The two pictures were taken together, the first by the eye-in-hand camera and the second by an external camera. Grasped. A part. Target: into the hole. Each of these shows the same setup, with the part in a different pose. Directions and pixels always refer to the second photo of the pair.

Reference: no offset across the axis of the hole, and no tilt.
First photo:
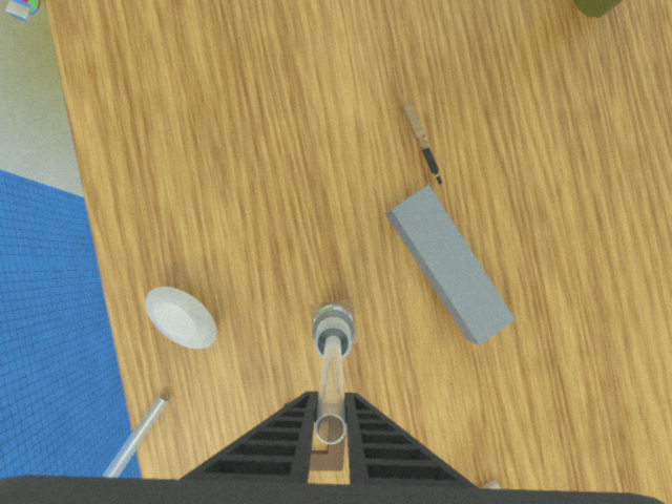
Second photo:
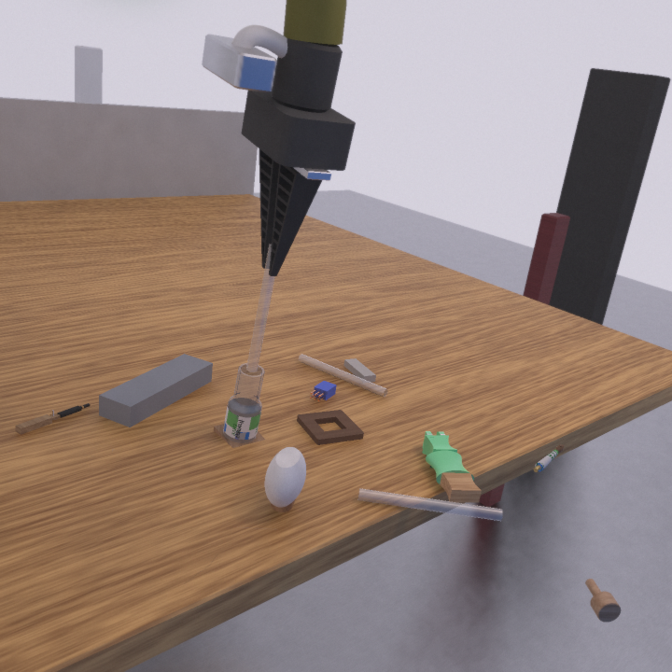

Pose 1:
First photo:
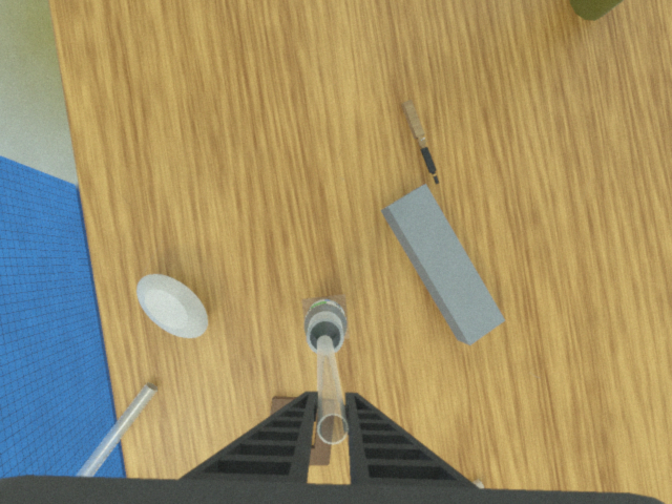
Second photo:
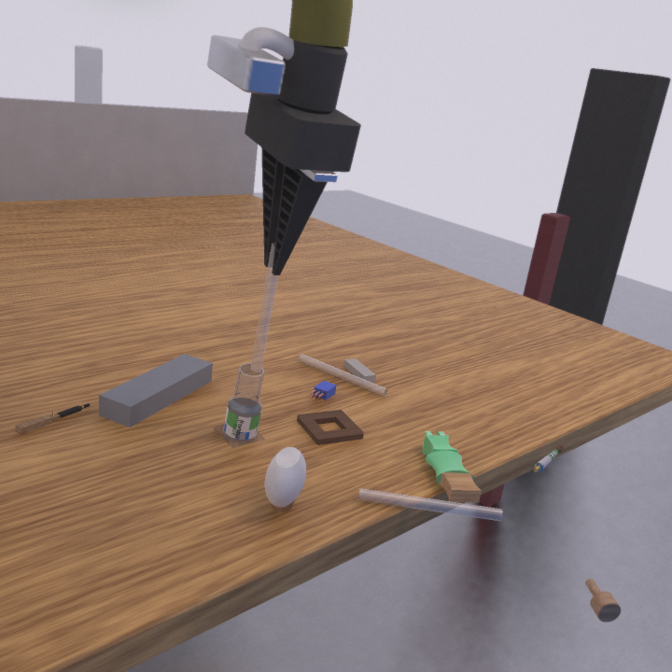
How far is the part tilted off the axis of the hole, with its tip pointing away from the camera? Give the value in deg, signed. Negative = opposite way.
-1
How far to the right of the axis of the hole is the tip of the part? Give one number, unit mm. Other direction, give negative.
+4
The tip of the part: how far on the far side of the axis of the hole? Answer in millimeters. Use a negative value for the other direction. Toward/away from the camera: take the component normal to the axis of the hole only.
+2
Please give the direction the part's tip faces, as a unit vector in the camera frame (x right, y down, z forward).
[-0.20, 0.88, 0.43]
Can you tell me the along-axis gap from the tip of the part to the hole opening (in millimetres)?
0

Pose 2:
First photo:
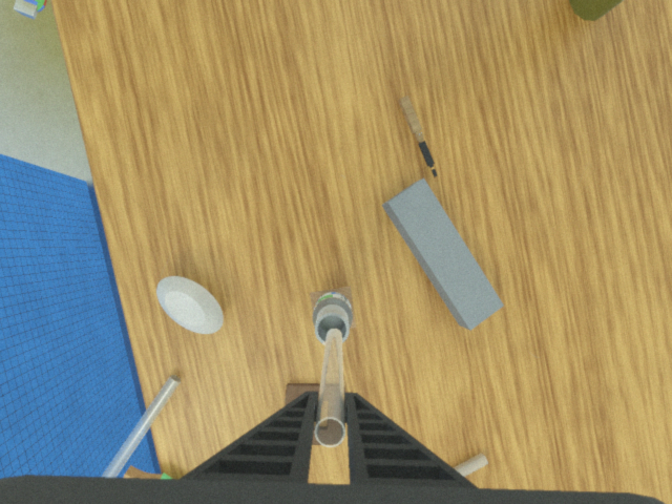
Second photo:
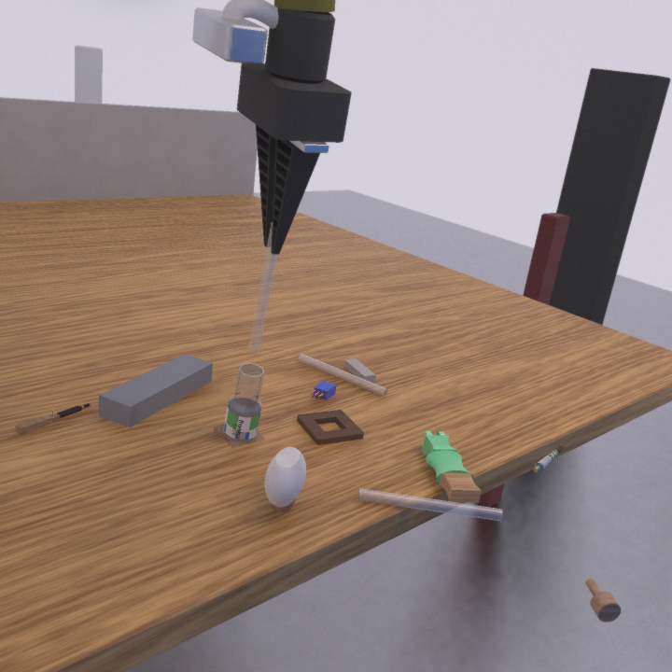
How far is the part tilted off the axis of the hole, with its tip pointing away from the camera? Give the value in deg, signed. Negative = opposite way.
0
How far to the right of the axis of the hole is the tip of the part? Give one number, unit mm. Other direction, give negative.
-1
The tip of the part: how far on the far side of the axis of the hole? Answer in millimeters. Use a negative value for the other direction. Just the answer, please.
+1
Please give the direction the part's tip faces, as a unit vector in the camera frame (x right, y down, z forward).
[-0.21, 0.86, 0.46]
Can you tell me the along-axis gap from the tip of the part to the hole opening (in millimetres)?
20

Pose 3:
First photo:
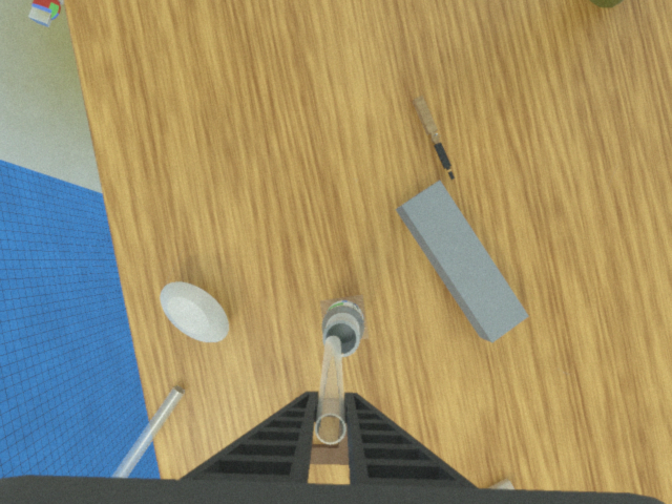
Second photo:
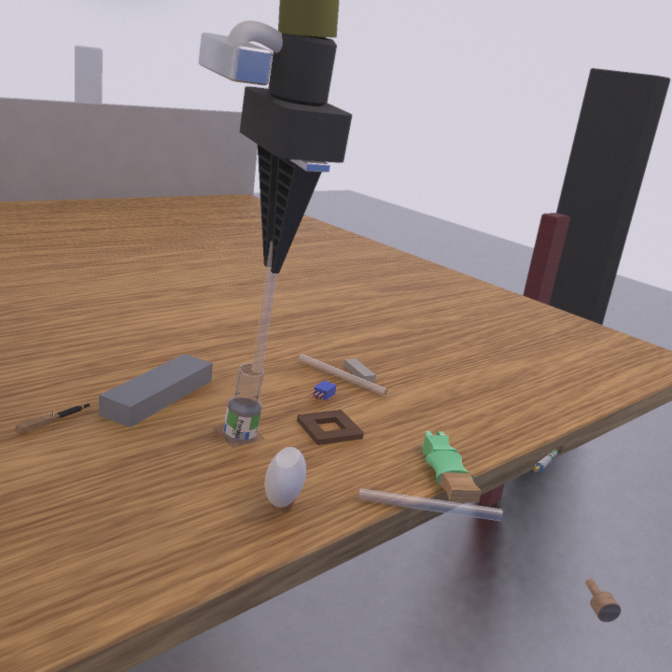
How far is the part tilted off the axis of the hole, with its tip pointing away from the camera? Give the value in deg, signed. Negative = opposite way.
-2
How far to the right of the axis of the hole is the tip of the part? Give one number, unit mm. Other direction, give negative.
+5
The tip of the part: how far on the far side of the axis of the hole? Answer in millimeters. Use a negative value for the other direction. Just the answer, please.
-3
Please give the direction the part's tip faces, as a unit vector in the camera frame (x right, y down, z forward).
[-0.18, 0.89, 0.42]
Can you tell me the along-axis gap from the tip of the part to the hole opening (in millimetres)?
3

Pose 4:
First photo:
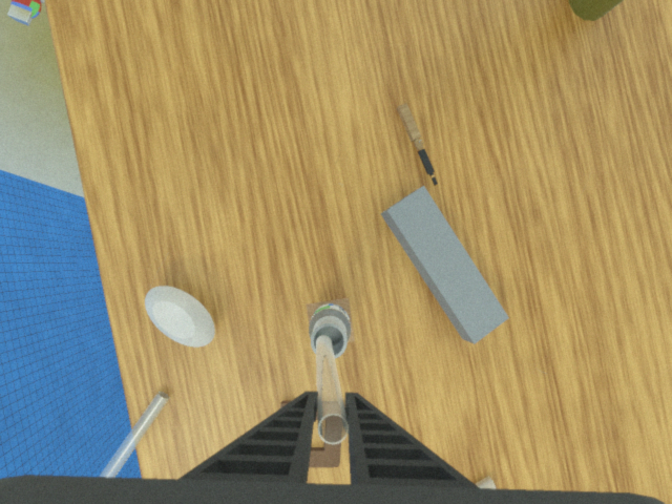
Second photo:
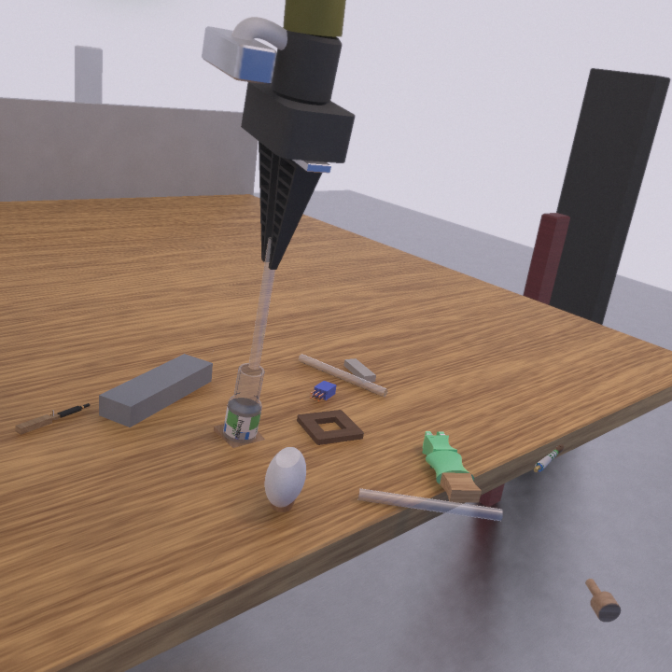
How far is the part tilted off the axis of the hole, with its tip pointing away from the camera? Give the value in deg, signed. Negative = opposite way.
-3
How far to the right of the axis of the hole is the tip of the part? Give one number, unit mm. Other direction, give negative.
+1
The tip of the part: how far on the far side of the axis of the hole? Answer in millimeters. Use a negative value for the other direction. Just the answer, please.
-3
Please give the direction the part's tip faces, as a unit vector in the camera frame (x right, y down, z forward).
[-0.19, 0.89, 0.41]
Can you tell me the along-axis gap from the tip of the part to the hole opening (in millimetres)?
5

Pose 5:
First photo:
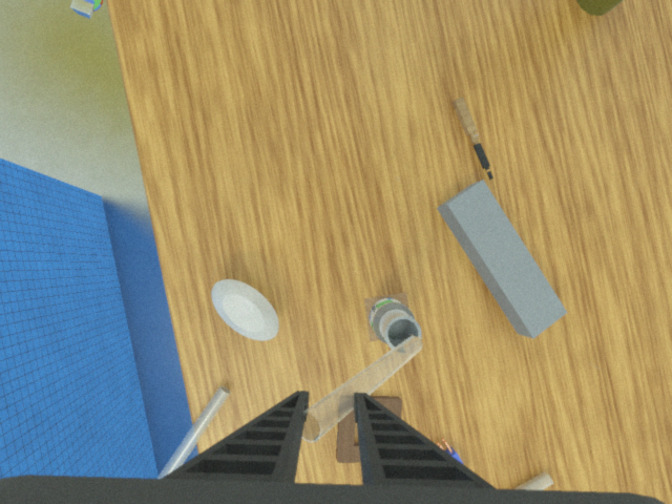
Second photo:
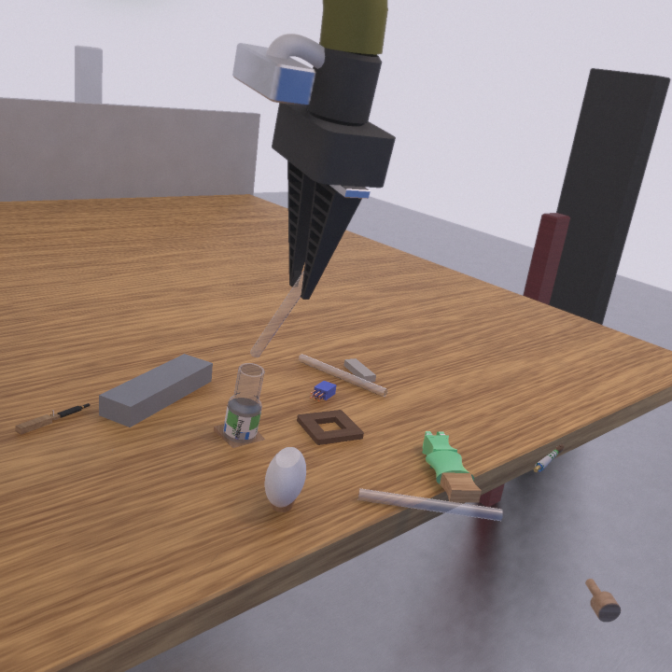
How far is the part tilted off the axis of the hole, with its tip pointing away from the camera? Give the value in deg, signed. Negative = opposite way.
+24
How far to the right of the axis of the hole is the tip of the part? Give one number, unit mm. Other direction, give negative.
0
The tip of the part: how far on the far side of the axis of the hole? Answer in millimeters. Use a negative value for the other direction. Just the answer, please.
+5
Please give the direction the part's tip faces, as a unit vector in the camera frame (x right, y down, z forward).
[-0.43, 0.54, 0.73]
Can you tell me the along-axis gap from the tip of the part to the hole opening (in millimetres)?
15
